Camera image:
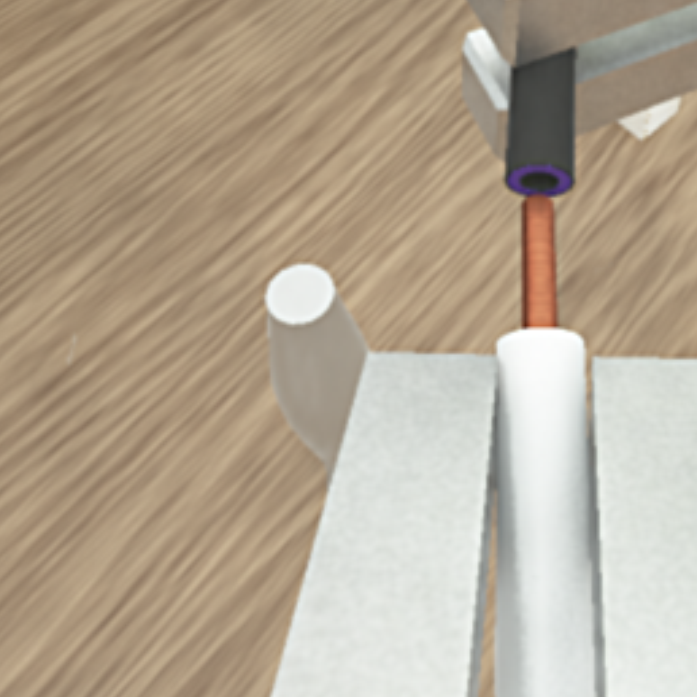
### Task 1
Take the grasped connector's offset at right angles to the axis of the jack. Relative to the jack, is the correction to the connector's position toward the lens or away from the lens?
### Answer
Toward the lens
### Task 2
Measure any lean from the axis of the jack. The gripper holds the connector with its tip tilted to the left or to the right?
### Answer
The tip is tilted to the left.
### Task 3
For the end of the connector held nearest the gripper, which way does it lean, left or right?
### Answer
right
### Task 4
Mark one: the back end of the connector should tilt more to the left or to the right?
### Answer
left
